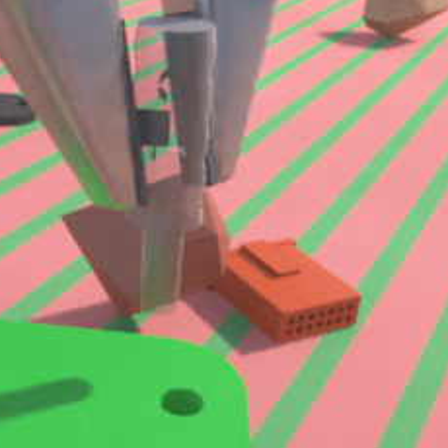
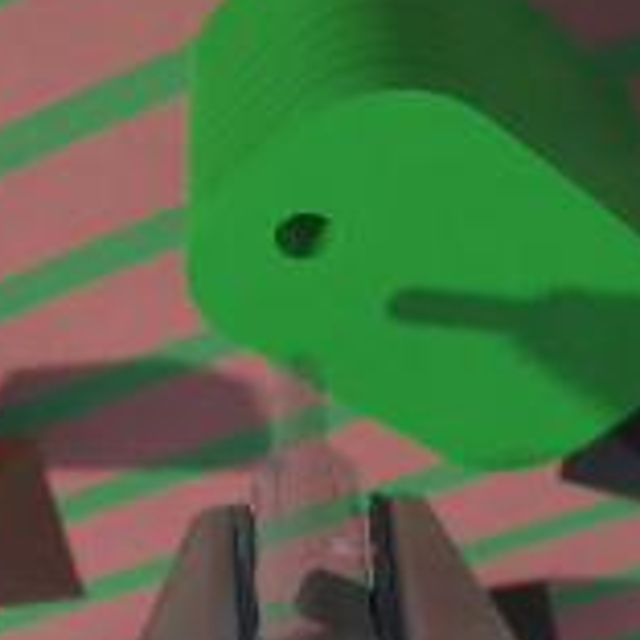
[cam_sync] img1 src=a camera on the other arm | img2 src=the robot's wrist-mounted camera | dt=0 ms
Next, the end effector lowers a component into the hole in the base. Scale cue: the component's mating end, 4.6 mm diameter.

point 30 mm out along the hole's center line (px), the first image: (212, 164)
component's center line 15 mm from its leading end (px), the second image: (306, 516)
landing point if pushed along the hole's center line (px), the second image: (291, 299)
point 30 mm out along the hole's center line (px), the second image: (328, 513)
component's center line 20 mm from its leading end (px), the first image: (168, 146)
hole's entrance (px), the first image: (181, 401)
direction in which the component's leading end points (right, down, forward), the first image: [-0.05, 0.92, 0.39]
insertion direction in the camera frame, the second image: [-0.09, -0.81, 0.58]
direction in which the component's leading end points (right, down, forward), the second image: [-0.09, -0.85, 0.52]
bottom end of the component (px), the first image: (158, 306)
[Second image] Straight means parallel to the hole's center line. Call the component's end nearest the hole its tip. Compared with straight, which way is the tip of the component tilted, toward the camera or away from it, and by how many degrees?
Toward the camera, 4°
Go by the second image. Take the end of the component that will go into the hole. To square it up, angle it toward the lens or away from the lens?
Away from the lens
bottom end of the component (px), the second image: (296, 369)
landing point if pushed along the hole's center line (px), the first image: (151, 367)
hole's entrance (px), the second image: (306, 237)
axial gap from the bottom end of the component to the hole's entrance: 9 mm
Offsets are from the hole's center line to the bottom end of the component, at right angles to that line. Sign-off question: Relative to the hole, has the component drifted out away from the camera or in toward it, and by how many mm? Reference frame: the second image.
Out away from the camera, 7 mm
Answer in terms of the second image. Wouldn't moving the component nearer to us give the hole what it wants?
Yes
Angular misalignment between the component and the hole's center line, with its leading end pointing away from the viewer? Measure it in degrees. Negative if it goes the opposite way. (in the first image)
-3
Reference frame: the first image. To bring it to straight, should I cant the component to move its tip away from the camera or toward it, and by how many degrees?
Tip away from the camera, 3°
